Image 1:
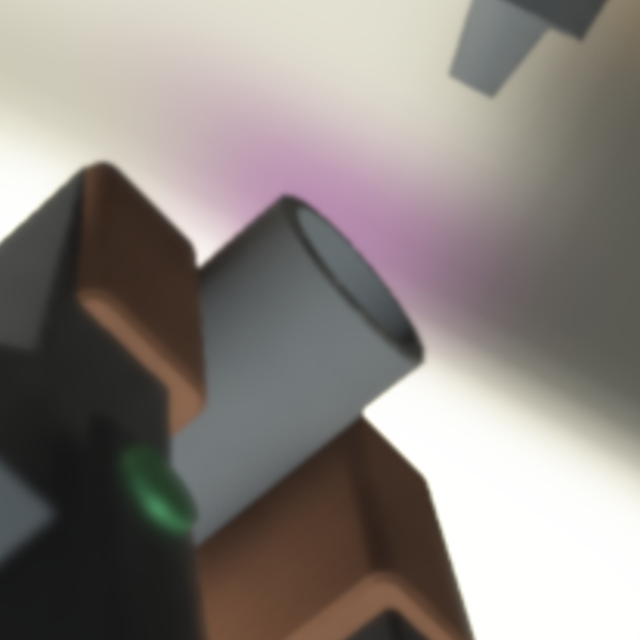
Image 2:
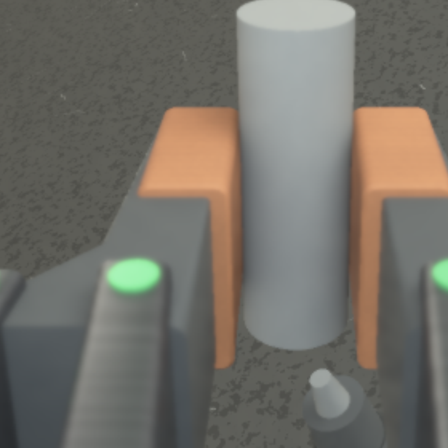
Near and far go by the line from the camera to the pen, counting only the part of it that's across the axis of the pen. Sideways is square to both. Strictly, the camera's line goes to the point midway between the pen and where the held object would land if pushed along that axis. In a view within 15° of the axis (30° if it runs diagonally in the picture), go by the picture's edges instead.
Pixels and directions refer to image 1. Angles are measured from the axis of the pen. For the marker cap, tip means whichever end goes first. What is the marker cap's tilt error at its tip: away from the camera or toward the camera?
The tip is off by 3° toward the camera.
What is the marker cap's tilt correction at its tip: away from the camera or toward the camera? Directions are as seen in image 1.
The tip needs 3° away from the camera.
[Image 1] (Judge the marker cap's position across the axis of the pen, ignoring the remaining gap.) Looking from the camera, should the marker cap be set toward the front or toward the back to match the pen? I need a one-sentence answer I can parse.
It should be set toward the back.
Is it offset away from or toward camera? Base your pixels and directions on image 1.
Toward
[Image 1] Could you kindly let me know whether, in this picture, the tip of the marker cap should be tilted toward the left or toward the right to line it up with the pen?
The tip should be tilted toward the left.
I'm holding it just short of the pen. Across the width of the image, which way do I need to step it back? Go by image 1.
To the right.
